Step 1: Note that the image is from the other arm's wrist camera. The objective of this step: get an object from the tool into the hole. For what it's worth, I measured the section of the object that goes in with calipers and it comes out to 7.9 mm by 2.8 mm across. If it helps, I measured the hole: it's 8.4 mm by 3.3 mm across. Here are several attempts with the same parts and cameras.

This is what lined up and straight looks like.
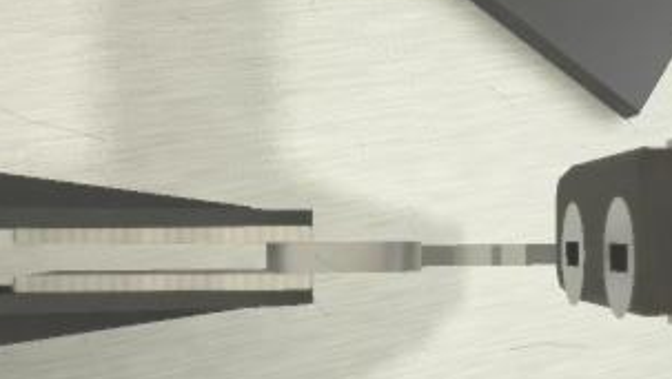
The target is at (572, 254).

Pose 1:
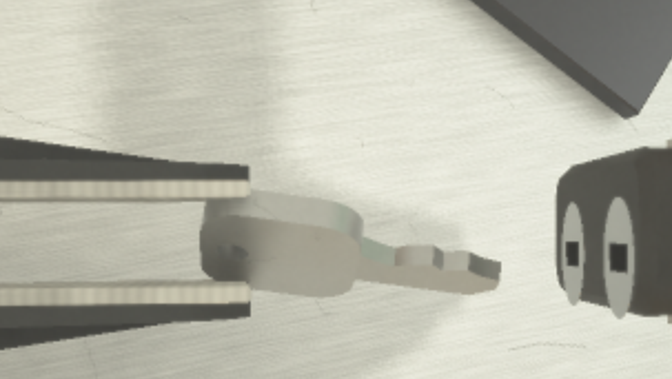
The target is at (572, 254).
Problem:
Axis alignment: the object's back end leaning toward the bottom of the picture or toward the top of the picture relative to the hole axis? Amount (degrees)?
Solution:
Up, 8 degrees
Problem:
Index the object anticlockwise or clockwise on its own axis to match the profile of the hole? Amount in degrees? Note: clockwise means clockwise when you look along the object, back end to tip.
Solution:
Clockwise, 29 degrees
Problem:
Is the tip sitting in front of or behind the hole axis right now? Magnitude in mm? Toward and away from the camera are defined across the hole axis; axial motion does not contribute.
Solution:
In front, 3.9 mm
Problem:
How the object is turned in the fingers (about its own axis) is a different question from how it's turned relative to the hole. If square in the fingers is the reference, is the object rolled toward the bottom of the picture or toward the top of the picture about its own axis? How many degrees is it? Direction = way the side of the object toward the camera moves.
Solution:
Up, 28 degrees
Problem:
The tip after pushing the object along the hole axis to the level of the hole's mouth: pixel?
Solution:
(579, 274)
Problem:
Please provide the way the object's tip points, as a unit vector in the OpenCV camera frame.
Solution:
[0.98, 0.14, 0.14]
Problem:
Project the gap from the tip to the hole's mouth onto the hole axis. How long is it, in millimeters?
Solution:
10.7 mm

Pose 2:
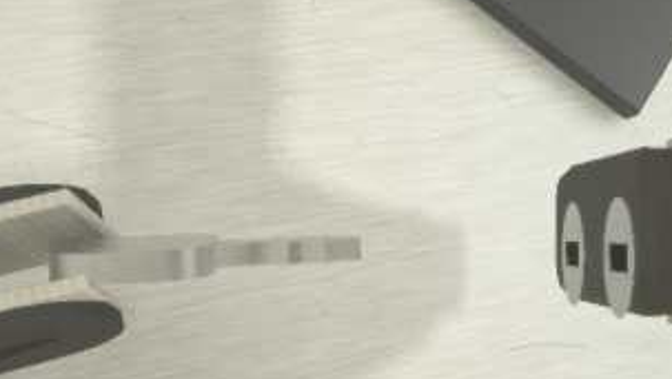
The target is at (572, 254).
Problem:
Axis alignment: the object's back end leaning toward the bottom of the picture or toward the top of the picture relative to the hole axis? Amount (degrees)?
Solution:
Down, 2 degrees
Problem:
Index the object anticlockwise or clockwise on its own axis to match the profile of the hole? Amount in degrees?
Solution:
Anticlockwise, 6 degrees
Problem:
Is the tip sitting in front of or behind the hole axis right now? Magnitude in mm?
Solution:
In front, 2.1 mm
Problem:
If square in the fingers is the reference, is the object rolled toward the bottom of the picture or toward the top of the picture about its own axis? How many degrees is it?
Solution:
Down, 21 degrees
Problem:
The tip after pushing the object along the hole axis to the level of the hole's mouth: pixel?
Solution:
(576, 245)
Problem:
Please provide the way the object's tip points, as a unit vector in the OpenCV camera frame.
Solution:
[0.99, -0.05, 0.13]
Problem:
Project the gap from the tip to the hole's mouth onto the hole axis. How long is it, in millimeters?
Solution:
28.5 mm

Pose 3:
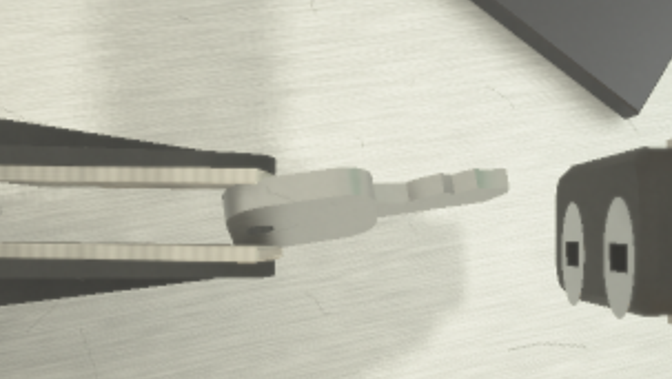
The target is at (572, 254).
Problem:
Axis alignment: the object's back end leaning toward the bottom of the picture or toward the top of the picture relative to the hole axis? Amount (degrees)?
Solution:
Down, 8 degrees
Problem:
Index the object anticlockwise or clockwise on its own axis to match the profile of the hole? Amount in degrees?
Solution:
Clockwise, 16 degrees
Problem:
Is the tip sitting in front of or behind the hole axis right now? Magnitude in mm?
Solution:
Behind, 4.8 mm
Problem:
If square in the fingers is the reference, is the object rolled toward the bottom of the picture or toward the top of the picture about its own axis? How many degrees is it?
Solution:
Up, 16 degrees
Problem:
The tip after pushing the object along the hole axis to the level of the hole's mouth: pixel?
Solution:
(565, 180)
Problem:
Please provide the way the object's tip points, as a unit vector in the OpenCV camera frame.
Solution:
[0.98, -0.15, 0.12]
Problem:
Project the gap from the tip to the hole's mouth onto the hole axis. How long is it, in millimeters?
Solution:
8.2 mm

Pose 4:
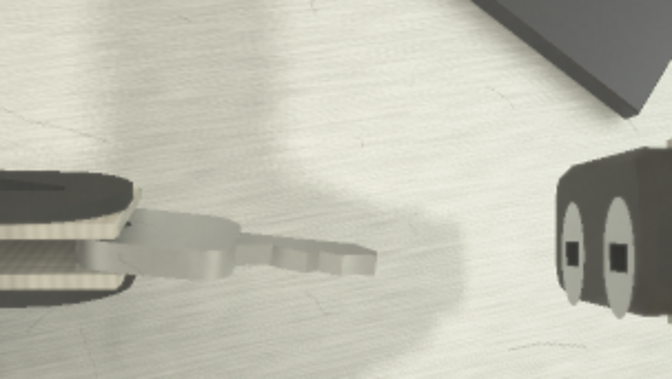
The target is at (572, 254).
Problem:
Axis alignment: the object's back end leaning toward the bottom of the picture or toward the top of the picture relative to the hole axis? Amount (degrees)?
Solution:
Up, 6 degrees
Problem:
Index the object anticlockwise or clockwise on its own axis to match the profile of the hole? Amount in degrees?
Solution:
Anticlockwise, 14 degrees
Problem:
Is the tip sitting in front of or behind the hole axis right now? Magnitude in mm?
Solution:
Behind, 3.1 mm
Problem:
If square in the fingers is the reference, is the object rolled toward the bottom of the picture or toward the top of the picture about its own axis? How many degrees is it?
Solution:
0 degrees
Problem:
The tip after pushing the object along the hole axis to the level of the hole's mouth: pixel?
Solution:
(568, 261)
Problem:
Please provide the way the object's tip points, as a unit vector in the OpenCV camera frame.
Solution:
[0.99, 0.10, 0.13]
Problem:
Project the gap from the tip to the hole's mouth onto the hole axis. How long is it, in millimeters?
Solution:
26.2 mm

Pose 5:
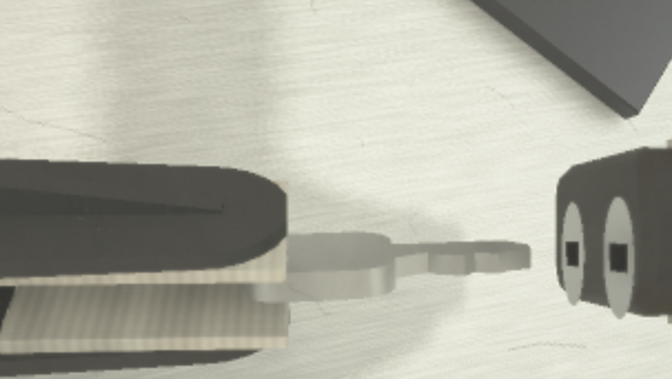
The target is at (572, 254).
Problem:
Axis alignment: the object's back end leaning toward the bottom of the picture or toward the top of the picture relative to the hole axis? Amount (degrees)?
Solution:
Down, 2 degrees
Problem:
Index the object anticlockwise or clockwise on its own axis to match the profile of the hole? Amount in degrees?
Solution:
Anticlockwise, 14 degrees
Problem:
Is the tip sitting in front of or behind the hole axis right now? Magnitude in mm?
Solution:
Behind, 1.4 mm
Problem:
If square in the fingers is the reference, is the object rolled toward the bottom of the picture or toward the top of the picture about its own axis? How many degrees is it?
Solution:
Up, 17 degrees
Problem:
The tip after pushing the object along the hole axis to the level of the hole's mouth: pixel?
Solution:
(570, 255)
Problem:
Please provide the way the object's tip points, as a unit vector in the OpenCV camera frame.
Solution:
[0.99, -0.04, 0.13]
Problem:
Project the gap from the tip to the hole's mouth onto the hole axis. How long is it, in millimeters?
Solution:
5.7 mm

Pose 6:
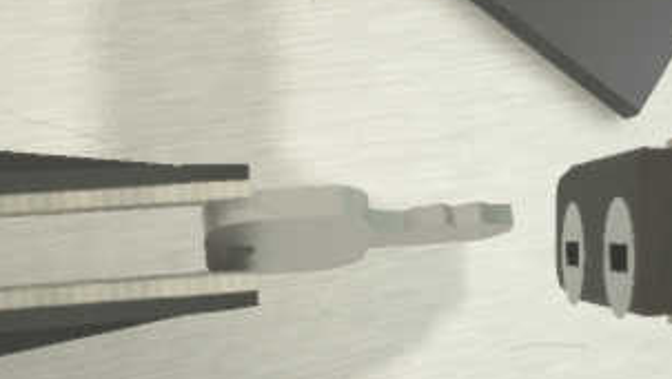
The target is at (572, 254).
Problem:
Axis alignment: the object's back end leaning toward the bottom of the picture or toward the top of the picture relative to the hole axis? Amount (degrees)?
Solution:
Down, 4 degrees
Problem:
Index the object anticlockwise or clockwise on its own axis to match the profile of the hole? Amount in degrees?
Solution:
Clockwise, 20 degrees
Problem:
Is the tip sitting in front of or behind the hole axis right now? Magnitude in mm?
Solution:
In front, 8.0 mm
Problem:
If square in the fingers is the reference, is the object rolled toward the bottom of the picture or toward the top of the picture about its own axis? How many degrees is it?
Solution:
Up, 20 degrees
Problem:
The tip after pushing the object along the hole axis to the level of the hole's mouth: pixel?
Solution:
(585, 217)
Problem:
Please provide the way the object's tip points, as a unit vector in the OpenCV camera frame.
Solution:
[0.97, -0.07, 0.21]
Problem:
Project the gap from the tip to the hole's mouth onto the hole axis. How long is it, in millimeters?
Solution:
9.7 mm
